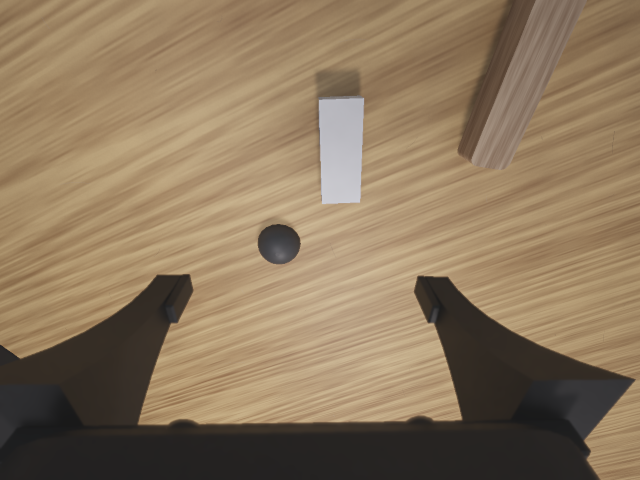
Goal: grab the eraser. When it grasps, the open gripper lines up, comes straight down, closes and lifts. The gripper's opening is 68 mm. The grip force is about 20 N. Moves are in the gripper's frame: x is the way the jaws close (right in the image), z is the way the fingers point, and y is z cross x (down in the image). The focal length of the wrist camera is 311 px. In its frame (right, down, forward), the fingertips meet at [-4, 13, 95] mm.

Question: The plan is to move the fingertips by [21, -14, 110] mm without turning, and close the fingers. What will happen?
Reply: It's held firmly, and lifts cleanly.

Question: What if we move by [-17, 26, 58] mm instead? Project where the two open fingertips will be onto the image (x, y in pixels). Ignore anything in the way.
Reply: [203, 251] and [339, 252]

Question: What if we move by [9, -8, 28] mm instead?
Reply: [237, 217] and [420, 220]
